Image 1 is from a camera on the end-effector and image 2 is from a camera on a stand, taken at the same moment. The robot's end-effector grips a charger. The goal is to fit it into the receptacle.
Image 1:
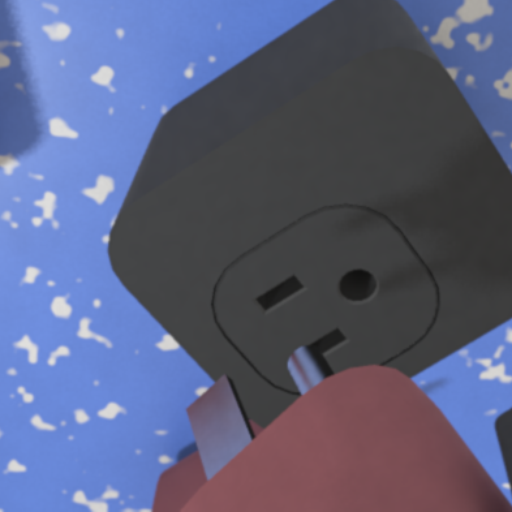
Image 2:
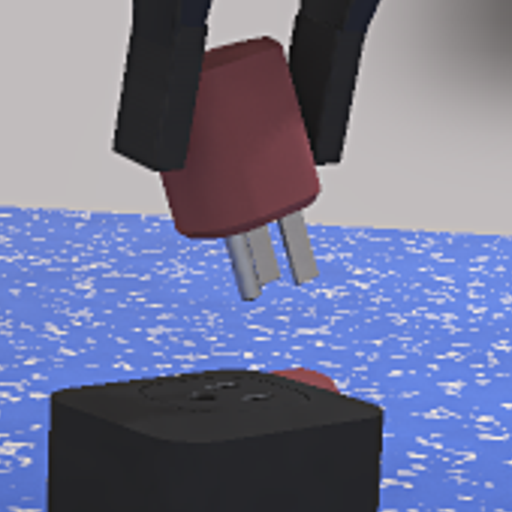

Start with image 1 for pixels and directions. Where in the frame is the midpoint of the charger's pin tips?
[269, 389]
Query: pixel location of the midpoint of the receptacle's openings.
[328, 305]
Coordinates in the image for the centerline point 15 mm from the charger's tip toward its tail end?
[308, 472]
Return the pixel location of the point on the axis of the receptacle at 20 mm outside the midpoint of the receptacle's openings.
[335, 388]
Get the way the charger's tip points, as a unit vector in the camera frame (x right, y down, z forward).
[-0.42, -0.33, 0.85]
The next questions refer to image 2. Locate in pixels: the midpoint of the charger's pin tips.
[271, 289]
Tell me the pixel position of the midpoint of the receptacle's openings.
[224, 393]
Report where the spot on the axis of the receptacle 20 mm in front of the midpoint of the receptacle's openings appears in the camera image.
[228, 304]
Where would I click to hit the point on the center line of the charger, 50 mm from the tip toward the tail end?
[209, 68]
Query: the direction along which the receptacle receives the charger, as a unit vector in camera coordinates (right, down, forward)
[-0.04, 0.99, 0.12]
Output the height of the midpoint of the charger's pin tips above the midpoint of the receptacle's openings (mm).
24 mm
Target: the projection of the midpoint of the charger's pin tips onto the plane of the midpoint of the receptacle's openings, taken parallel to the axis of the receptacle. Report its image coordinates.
[266, 399]
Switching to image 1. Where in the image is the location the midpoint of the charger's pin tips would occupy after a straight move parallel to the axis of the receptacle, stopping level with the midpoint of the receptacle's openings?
[272, 285]
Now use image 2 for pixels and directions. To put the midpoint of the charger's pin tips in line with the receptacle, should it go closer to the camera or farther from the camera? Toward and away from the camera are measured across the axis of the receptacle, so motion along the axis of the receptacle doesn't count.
farther
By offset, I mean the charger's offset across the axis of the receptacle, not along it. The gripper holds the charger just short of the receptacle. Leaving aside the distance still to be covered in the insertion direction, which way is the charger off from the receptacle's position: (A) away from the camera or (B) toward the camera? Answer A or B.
B
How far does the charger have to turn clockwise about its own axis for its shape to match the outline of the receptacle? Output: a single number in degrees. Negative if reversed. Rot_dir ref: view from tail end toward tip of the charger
2.1
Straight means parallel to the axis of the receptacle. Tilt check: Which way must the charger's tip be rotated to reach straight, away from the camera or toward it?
The tip must be rotated 2.4° toward the camera.
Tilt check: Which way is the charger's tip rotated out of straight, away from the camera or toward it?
The tip is rotated 2.4° away from the camera.
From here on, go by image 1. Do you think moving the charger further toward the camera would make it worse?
Yes
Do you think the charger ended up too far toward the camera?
Yes
